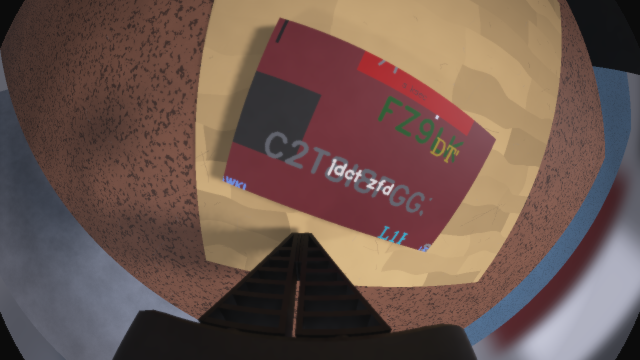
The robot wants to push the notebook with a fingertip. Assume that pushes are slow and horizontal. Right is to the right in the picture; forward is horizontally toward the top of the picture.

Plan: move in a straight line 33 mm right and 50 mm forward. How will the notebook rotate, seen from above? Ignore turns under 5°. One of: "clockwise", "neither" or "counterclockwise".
neither

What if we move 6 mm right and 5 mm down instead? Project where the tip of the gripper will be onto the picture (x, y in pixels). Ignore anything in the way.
[311, 237]
